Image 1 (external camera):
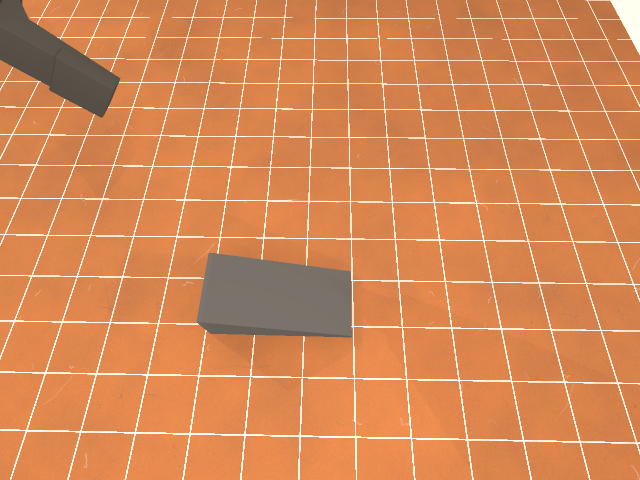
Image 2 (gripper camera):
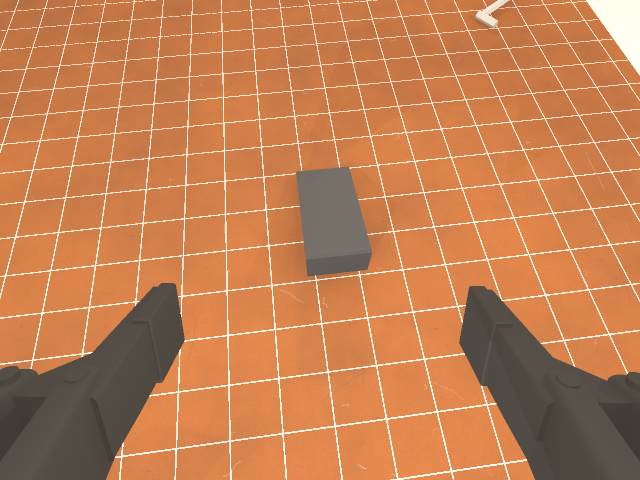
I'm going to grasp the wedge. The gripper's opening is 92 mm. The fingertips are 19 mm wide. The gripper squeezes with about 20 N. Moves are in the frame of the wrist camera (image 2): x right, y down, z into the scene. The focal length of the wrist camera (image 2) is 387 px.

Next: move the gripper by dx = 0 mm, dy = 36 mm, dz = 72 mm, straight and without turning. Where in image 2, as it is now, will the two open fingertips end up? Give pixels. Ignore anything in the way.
(231, 357) and (411, 359)

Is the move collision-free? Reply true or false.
false

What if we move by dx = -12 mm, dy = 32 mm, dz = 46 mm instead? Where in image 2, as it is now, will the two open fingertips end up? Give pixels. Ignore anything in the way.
(190, 364) and (397, 366)

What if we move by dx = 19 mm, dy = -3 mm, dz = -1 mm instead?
(238, 303) and (522, 305)
